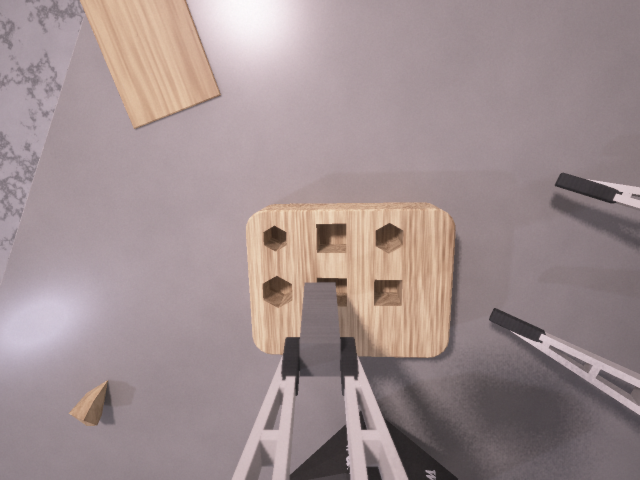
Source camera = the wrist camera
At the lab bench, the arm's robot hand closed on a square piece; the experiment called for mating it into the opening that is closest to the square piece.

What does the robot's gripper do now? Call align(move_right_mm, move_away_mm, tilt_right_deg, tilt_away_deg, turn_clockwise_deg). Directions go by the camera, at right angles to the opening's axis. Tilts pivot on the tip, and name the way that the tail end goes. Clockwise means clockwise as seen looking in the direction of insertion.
align(6.0, 0.9, -5, -7, -1)
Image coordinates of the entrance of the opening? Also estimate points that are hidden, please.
(332, 292)
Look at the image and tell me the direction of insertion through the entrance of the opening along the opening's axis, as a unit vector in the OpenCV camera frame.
[0.08, -0.22, 0.97]
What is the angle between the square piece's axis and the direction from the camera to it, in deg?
29 degrees
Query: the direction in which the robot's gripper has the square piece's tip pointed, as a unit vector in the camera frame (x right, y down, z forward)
[0.00, -0.35, 0.94]
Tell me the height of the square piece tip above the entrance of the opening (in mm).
10.1 mm
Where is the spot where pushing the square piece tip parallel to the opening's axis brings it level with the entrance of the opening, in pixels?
(321, 289)
